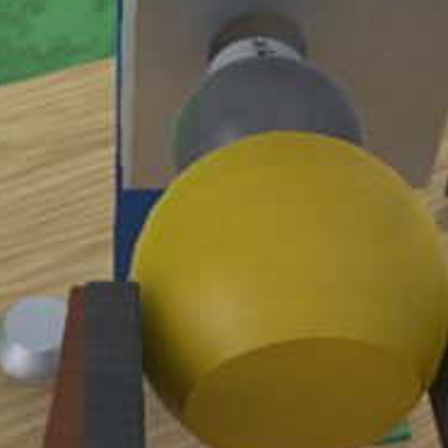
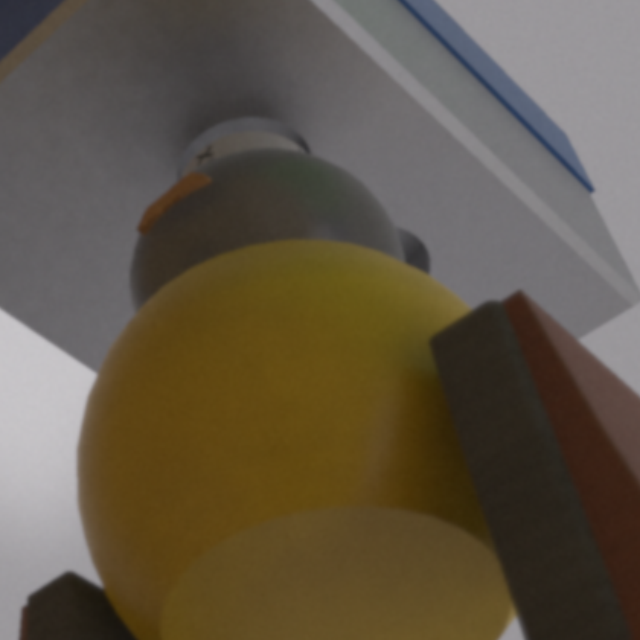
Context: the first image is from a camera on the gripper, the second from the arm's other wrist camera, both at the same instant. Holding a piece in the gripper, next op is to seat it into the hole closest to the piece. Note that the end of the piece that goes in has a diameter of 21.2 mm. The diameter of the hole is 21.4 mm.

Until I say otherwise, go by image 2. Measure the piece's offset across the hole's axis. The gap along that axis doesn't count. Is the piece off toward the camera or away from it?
toward
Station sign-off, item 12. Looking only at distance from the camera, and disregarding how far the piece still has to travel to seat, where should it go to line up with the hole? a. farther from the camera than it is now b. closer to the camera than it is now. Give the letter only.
a
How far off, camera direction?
2.2 mm too close to the camera.
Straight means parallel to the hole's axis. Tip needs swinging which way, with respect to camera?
Toward the camera.
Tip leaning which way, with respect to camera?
Away from the camera.
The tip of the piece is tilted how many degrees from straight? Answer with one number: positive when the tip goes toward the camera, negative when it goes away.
-3°
